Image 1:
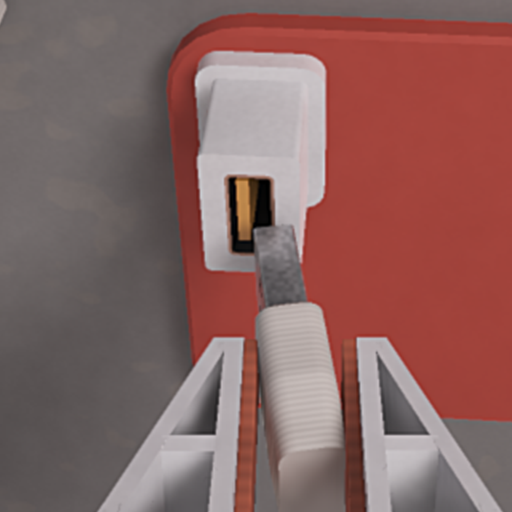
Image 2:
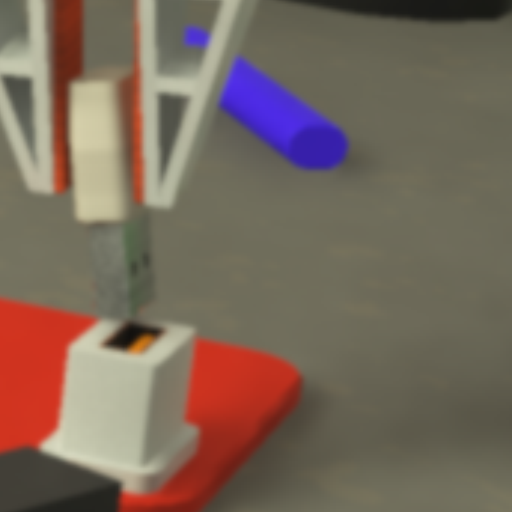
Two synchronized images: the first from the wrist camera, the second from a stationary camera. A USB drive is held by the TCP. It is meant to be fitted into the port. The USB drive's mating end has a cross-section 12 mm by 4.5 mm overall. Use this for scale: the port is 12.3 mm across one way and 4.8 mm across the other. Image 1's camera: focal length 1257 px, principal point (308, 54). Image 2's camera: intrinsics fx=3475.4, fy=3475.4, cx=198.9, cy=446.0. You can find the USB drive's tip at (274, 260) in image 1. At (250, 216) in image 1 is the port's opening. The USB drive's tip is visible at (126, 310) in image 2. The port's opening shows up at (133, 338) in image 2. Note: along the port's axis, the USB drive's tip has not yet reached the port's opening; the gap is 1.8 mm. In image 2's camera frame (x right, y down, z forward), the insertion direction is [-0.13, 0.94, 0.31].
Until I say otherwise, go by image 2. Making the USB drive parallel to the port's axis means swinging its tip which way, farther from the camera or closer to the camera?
Farther
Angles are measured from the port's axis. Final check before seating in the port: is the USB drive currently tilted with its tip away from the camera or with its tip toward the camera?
It is tilted with its tip 5° toward the camera.
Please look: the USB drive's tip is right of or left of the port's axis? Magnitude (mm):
1.4 mm left
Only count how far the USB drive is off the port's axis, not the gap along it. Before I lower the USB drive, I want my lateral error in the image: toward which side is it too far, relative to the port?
The left.
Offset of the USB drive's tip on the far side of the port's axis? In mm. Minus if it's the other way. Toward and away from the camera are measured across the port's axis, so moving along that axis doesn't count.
5.6
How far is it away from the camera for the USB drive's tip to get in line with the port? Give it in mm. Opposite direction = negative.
-5.6
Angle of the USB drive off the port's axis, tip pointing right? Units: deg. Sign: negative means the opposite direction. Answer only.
12
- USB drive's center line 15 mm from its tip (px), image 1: (292, 367)
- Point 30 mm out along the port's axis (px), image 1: (218, 444)
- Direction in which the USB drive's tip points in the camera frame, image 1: [-0.15, -0.64, 0.76]
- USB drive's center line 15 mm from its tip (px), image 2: (116, 190)
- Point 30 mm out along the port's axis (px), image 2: (164, 99)
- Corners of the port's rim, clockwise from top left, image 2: (100, 346), (129, 322), (166, 330), (138, 354)
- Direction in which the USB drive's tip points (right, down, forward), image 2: [0.07, 0.97, 0.23]
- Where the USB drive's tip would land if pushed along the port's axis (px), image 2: (124, 324)
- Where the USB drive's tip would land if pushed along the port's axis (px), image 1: (275, 248)
